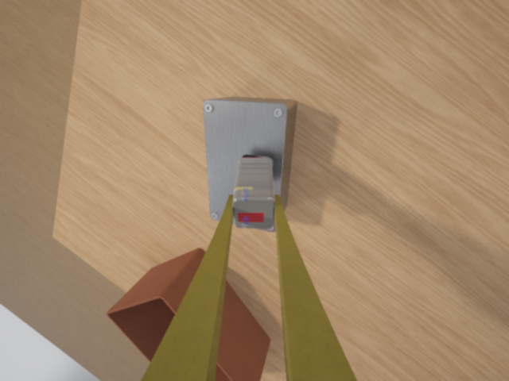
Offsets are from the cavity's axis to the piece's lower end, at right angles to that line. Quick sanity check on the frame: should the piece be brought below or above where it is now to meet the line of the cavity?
Below
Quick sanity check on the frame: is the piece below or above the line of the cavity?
Above
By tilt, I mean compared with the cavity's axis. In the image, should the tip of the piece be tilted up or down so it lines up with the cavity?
down
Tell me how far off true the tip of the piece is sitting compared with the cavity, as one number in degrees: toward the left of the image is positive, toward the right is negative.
17°
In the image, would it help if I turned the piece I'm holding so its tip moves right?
Yes
